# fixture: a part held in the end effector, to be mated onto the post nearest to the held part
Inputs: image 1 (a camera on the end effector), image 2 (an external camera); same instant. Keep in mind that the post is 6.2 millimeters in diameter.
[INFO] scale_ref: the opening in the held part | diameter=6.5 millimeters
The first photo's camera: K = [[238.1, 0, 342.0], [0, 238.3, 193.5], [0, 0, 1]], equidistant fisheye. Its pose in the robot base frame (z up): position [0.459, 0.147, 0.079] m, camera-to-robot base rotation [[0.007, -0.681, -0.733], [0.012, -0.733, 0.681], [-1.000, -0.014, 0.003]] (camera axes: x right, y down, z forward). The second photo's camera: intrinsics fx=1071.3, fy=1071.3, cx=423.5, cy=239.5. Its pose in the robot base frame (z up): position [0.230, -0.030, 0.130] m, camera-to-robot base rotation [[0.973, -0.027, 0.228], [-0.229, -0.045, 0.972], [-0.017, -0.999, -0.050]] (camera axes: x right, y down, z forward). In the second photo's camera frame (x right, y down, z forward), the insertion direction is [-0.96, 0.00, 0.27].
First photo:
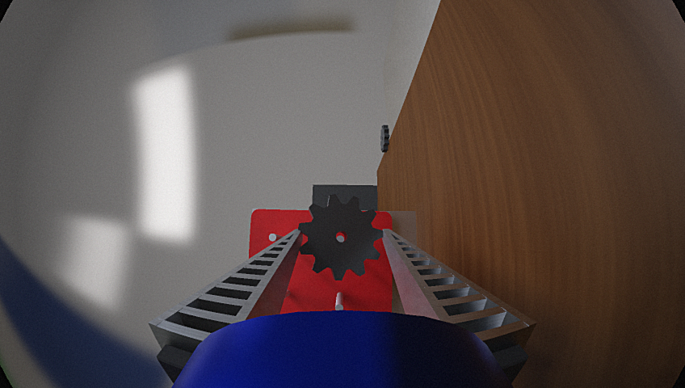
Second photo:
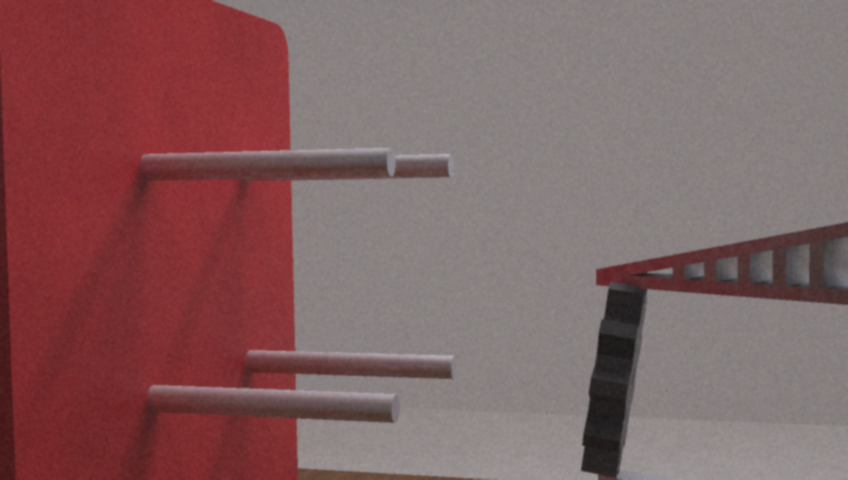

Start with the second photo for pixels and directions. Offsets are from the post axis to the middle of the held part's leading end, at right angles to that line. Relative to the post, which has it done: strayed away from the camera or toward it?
toward

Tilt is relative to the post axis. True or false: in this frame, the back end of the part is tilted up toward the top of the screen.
False

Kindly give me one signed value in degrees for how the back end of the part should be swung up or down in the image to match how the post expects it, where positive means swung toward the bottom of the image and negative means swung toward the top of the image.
-8°

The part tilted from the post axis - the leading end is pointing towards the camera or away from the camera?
towards

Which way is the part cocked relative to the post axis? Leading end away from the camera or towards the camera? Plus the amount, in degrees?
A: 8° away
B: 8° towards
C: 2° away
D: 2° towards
D
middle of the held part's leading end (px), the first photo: [339, 237]
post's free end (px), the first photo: [340, 239]
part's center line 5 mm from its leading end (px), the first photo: [340, 237]
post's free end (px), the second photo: [454, 367]
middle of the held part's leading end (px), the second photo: [598, 372]
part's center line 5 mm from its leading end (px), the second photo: [618, 376]
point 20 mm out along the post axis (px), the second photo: [528, 369]
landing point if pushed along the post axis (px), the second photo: [453, 368]
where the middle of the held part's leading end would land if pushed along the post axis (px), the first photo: [340, 241]

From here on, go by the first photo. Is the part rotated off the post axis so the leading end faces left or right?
left

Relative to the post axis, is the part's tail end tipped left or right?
right
